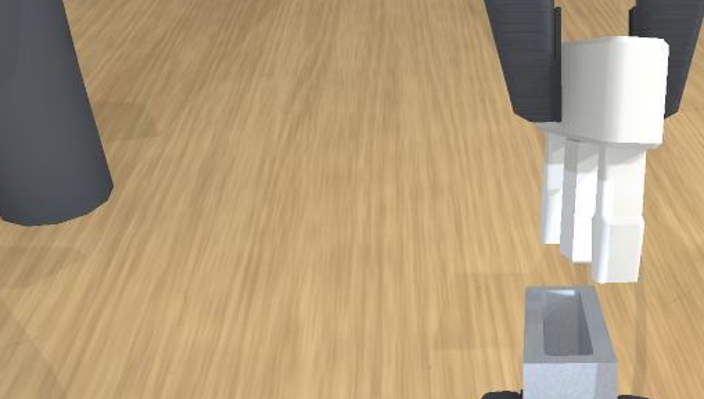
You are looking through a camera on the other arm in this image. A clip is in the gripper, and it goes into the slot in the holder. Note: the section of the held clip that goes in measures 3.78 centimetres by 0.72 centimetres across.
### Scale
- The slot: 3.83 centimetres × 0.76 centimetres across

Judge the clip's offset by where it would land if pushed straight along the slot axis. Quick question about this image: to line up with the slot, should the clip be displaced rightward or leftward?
It should be displaced leftward.

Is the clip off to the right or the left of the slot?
It's off to the right.

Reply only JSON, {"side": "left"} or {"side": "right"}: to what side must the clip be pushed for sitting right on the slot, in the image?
{"side": "left"}

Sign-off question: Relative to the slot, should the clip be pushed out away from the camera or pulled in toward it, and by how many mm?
In toward the camera, 7 mm

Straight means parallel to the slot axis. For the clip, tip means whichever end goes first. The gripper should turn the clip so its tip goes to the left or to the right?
So the tip goes to the right.
